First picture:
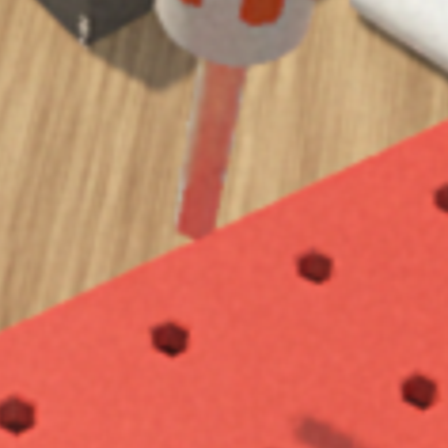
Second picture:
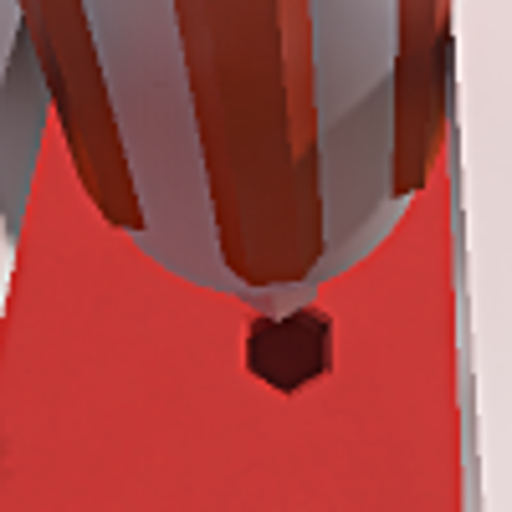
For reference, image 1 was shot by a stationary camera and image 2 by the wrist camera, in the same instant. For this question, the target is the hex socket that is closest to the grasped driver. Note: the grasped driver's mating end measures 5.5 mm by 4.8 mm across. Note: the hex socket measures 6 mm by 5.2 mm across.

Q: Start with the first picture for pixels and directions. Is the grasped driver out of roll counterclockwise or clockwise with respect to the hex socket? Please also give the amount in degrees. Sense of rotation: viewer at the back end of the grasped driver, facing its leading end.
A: 0°

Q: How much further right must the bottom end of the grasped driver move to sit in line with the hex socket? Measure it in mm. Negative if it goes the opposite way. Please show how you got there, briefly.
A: Leading end at (194, 225), hex socket at (172, 337)
Gap along the axis ≈ 24.3 mm
Pushed straight in, it lands at (173, 337)
Its miss has a component of 0.9 px right
Scale that way ≈ 7.53 px/mm
Offset = 0.9 / 7.53 = 0.1 mm
Answer: -0.1
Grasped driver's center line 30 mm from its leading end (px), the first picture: (224, 58)
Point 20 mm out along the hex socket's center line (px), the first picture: (189, 247)
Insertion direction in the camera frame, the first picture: [-0.08, 0.56, 0.82]
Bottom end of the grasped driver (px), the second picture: (277, 275)
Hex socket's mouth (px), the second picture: (286, 345)
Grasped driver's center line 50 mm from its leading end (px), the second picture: (251, 60)
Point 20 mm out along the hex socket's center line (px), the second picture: (279, 286)
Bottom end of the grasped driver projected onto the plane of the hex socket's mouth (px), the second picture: (286, 348)
